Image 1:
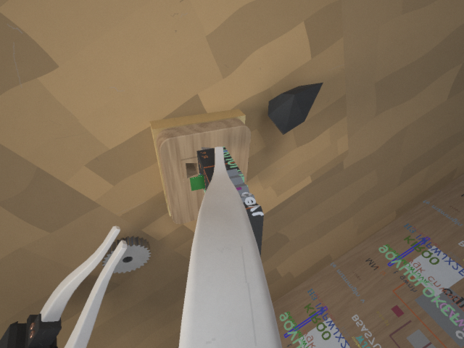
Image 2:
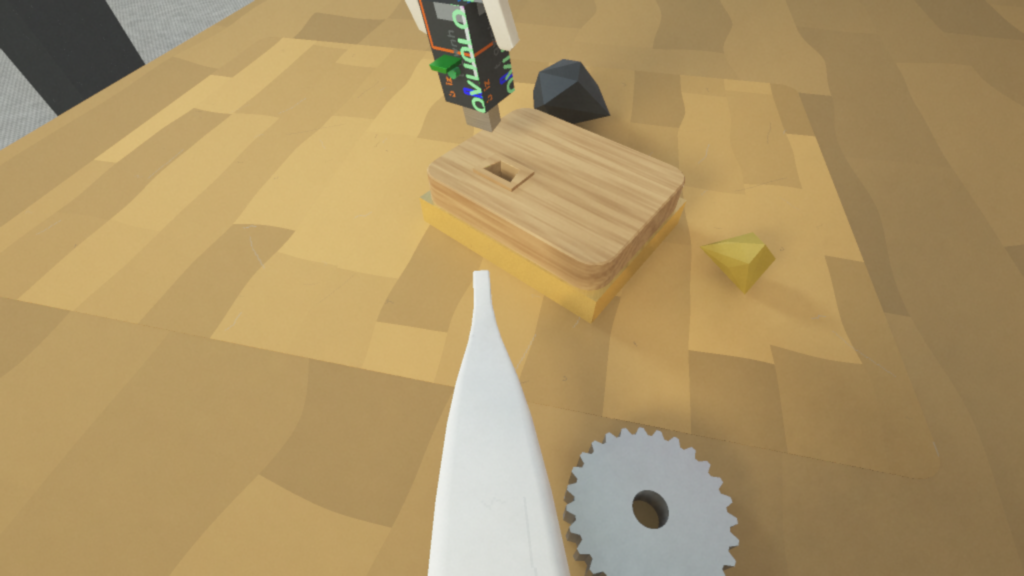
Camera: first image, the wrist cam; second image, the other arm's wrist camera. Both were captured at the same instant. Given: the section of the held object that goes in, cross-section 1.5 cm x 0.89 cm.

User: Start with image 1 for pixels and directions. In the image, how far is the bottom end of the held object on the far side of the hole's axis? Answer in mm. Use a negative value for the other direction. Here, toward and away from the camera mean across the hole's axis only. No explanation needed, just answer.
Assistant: -14.0
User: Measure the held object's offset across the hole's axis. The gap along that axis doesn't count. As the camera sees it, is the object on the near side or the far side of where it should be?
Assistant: the near side
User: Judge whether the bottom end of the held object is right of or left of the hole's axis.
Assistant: Right
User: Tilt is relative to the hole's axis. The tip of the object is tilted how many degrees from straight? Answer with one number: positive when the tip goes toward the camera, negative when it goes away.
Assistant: -8°
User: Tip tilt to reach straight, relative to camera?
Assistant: 8° toward the camera.
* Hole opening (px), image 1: [192, 169]
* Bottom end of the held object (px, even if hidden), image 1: [207, 154]
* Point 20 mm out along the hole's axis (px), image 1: [199, 185]
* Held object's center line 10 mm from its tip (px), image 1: [211, 161]
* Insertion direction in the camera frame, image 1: [-0.41, -0.58, 0.71]
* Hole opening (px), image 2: [503, 169]
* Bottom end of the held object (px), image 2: [485, 123]
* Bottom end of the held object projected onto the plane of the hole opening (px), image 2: [486, 144]
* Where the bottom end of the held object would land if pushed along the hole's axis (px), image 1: [203, 147]
